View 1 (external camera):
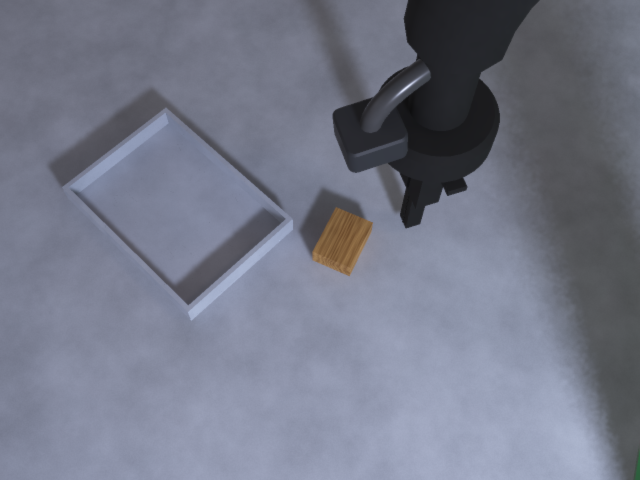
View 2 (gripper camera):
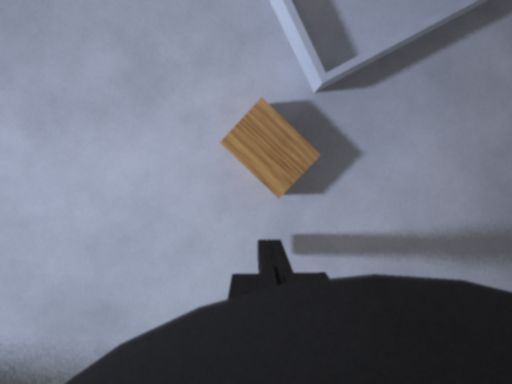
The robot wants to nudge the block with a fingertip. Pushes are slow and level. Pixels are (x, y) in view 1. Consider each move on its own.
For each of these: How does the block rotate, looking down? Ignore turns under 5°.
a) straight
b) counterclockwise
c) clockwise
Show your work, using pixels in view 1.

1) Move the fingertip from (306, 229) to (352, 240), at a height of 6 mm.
Center of mass: (342, 241)
Looking along the push, its line passes 5 mm left of the center of mass.
Pushing on the left turns it clockwise.
Answer: c

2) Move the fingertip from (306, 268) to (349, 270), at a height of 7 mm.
Center of mass: (342, 241)
Looking along the push, its line passes 26 mm right of the center of mass.
Pushing on the right turns it counterclockwise.
Answer: b

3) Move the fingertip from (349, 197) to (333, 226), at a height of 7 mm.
Center of mass: (342, 241)
Looking along the push, its line passes 13 mm right of the center of mass.
Pushing on the right turns it counterclockwise.
Answer: b
